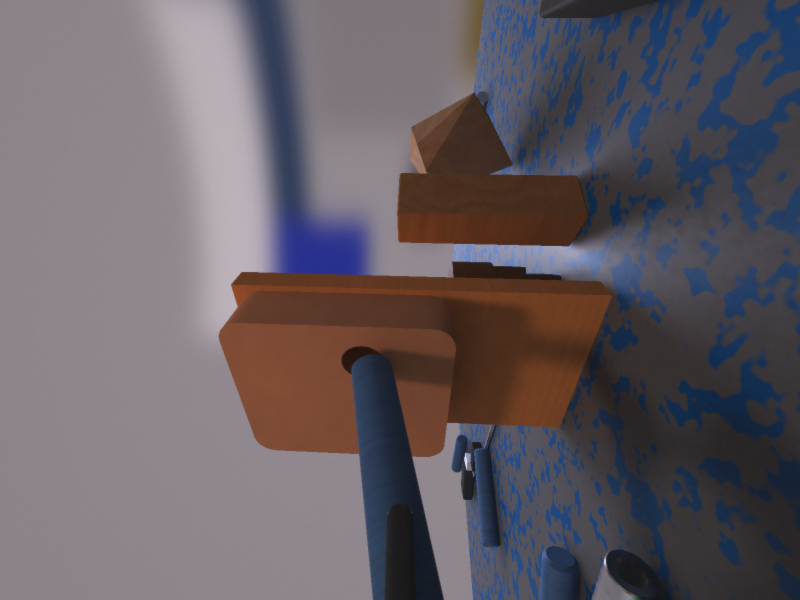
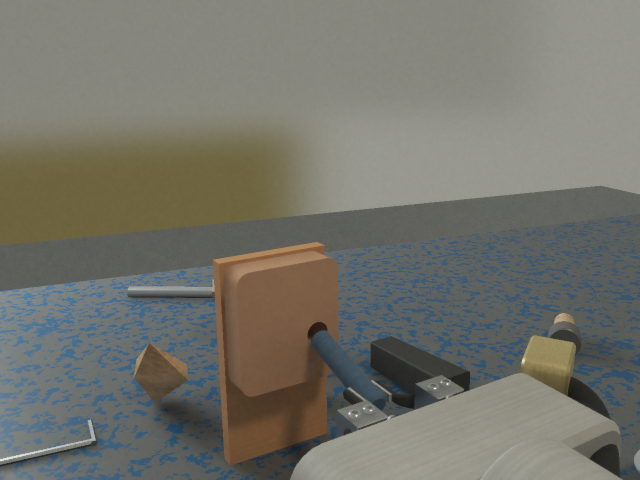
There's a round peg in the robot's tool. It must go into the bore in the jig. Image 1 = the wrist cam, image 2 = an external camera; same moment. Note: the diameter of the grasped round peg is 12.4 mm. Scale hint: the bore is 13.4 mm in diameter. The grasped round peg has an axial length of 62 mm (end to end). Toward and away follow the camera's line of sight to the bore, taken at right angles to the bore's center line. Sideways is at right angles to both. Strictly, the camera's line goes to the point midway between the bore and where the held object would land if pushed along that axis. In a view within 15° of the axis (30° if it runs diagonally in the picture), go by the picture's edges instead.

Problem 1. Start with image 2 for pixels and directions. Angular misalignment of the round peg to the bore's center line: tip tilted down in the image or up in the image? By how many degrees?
Up, 12°
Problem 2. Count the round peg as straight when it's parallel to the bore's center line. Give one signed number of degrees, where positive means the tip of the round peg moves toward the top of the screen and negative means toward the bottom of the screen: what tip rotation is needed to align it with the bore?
-12
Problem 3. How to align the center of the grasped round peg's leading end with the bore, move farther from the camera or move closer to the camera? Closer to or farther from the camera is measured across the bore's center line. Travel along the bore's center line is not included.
Closer
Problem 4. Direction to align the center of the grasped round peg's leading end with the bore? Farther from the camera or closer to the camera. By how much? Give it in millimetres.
Closer, 2 mm
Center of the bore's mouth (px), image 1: (362, 362)
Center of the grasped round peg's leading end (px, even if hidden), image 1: (371, 365)
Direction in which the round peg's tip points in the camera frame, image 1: [-0.18, -0.58, 0.79]
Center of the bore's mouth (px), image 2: (317, 333)
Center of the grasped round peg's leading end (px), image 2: (319, 338)
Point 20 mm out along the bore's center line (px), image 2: (336, 345)
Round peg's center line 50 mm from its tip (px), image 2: (364, 391)
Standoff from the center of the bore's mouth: 2 mm
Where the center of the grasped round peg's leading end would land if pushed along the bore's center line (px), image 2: (318, 337)
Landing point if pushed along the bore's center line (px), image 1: (371, 362)
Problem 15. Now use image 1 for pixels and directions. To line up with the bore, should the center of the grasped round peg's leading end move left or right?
Left
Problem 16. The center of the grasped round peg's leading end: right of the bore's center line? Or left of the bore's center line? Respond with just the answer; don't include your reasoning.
Right
